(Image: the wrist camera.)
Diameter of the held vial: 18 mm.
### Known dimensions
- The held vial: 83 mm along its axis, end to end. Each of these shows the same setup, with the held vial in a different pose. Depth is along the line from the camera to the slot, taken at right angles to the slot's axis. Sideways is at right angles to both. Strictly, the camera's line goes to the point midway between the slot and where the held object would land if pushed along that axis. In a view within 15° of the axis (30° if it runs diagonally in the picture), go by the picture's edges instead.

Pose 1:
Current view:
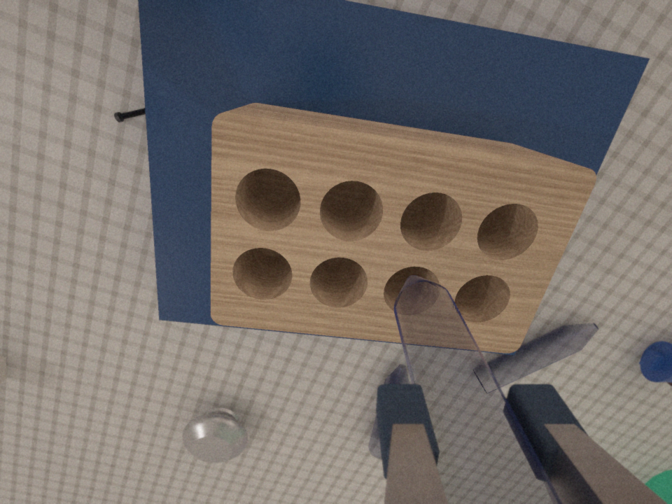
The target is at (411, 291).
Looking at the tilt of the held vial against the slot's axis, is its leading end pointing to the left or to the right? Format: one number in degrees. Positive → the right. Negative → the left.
+2
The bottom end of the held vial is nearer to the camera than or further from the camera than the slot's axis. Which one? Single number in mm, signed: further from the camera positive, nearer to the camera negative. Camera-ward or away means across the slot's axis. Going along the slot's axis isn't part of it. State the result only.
-9

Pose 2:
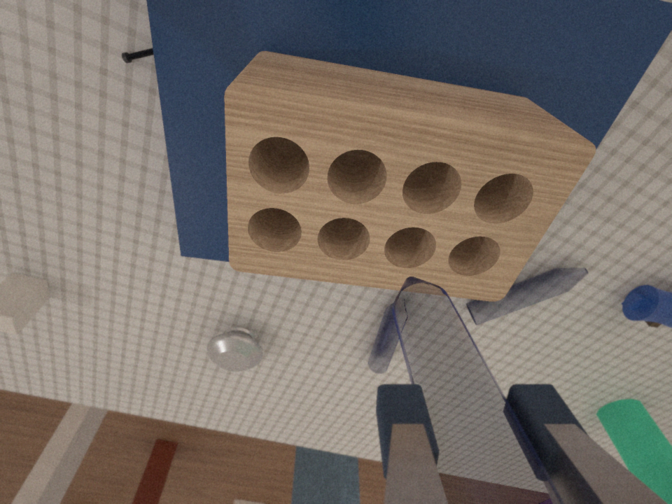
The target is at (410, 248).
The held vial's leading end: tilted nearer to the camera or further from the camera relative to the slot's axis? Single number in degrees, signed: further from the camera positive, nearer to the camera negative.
+13
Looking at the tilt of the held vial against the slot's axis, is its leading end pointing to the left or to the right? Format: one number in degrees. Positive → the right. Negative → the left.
-5
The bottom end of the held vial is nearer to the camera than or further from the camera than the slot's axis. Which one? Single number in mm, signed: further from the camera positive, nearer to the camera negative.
-6

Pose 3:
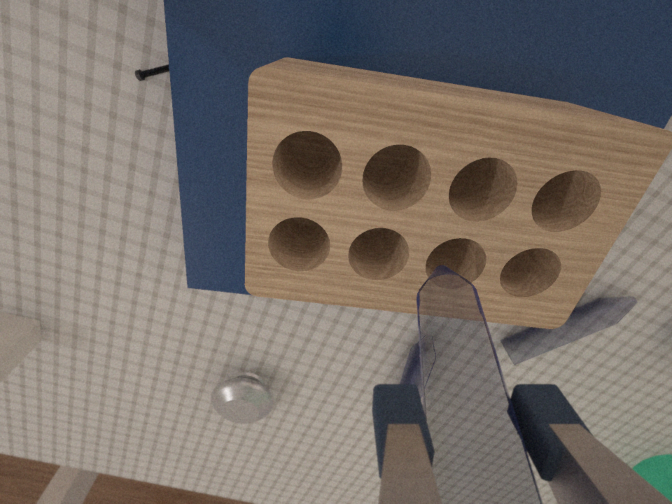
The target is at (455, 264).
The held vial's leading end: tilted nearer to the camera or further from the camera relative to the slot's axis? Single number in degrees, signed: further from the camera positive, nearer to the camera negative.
+5
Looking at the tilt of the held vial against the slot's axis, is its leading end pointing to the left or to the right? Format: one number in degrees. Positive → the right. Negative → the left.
+7
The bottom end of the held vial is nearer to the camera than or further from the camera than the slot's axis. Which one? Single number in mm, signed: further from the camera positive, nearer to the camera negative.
-4

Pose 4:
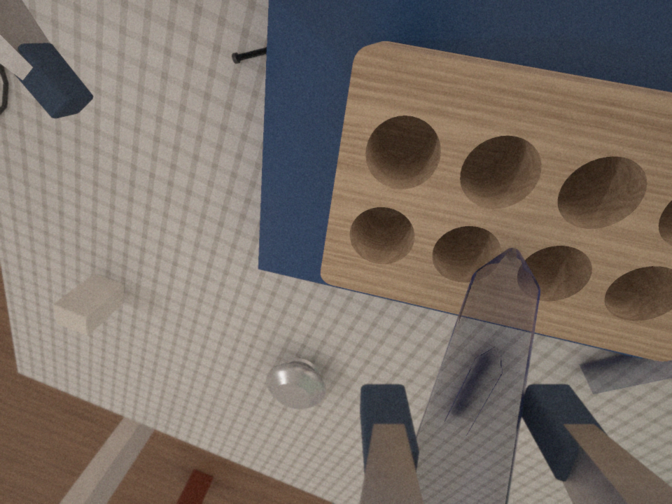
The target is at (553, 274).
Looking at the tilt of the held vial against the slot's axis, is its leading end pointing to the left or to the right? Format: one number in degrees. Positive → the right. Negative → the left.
+21
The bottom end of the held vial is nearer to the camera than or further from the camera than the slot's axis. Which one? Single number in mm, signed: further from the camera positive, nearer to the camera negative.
-14

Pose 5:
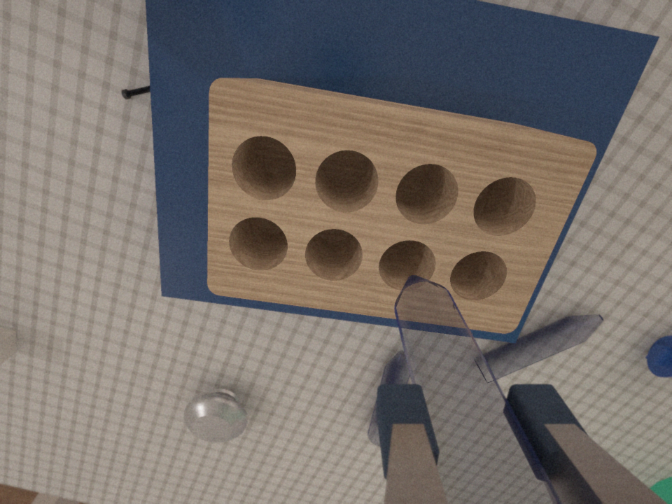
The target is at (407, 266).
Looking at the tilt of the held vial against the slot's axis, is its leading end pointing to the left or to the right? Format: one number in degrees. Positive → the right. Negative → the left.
0
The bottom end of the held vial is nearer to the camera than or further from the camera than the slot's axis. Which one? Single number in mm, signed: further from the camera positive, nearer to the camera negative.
0

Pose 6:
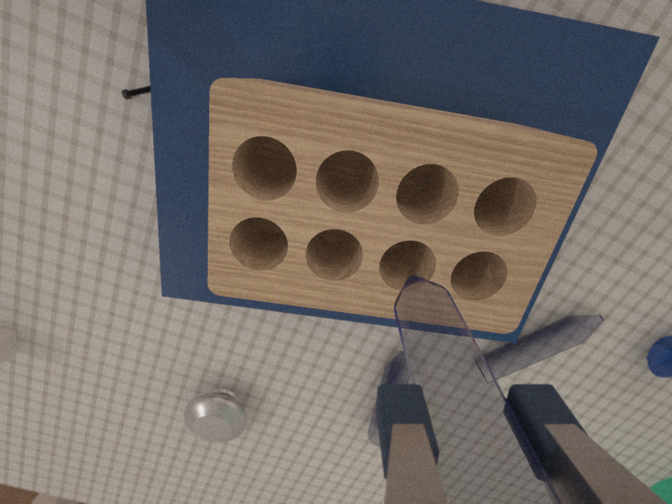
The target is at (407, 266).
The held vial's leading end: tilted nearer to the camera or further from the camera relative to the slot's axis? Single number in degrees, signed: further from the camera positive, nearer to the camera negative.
0
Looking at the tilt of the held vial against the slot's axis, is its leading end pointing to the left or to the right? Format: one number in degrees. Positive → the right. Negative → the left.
0
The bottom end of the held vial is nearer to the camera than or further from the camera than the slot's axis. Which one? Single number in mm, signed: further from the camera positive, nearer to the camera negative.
0

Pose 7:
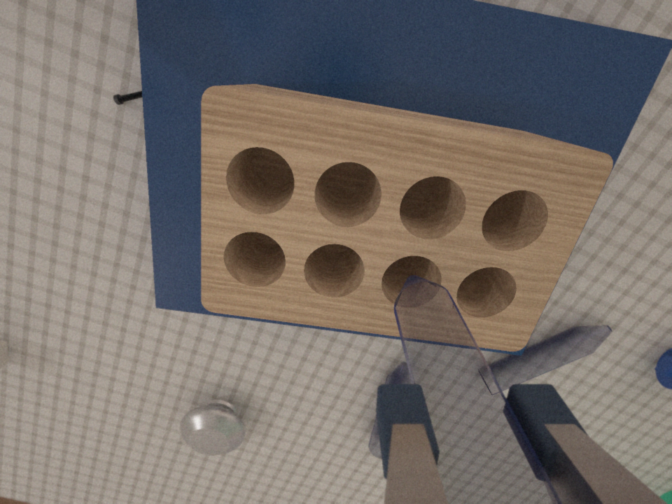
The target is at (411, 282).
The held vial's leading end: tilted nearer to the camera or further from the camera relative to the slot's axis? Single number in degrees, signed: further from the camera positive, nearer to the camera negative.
0
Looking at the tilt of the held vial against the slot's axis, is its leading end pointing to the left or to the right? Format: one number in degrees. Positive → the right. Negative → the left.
0
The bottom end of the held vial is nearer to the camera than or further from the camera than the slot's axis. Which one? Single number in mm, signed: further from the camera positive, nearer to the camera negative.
-2

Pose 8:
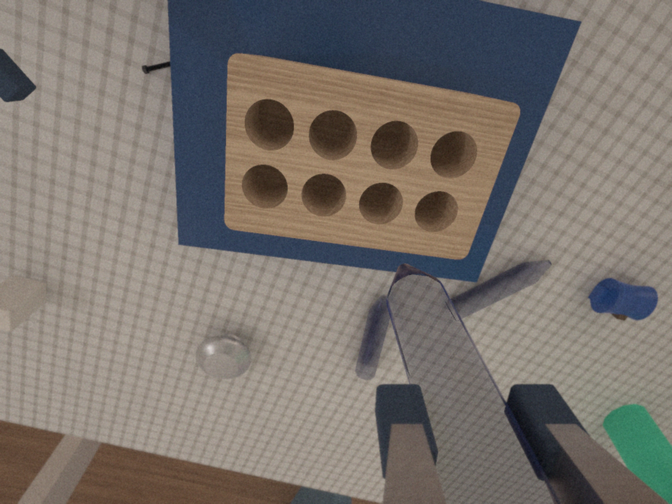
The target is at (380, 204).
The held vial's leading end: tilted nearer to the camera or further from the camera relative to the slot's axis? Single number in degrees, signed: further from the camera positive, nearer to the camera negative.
-3
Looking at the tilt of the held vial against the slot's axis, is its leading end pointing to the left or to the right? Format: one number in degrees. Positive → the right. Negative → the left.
-1
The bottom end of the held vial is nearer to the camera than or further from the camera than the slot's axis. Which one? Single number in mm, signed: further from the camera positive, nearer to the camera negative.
+2
